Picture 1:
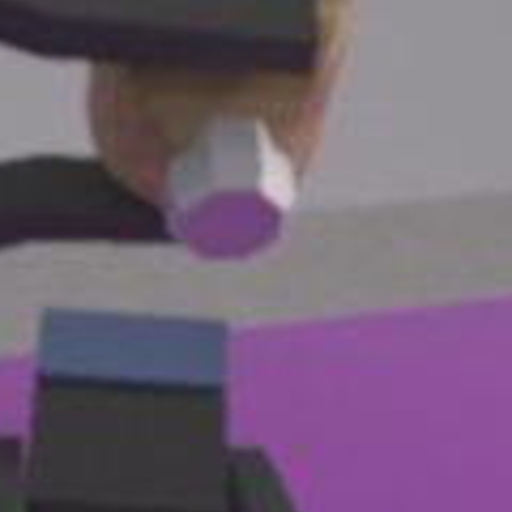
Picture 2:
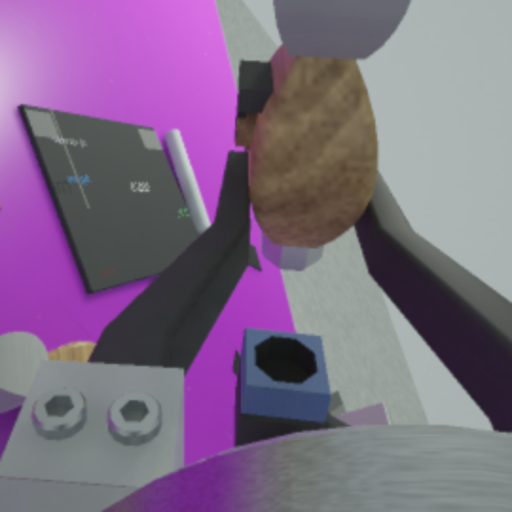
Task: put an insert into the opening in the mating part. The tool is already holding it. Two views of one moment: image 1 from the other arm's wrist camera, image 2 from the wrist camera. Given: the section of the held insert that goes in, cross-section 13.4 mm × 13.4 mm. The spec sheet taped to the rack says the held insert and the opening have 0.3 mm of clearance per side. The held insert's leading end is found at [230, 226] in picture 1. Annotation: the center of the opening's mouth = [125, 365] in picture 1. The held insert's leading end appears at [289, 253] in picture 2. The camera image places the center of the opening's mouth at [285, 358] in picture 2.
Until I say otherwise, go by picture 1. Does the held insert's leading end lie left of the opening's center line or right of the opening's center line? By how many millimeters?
11 mm right
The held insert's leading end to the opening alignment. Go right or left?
left
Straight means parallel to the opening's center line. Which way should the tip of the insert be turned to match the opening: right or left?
Left
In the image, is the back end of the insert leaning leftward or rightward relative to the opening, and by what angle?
Leftward, 5°
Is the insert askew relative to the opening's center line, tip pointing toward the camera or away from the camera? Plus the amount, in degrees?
1° toward
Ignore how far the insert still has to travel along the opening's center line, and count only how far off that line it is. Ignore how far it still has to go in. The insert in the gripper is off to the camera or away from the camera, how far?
Away from the camera, 3 mm.
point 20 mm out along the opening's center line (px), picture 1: [133, 219]
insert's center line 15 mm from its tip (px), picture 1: [219, 132]
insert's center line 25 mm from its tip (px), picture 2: [304, 158]
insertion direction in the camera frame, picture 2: [-0.07, 0.88, 0.46]
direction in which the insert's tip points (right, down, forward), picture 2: [-0.03, 0.84, 0.54]
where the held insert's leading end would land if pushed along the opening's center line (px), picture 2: [276, 325]
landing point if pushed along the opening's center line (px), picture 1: [229, 380]
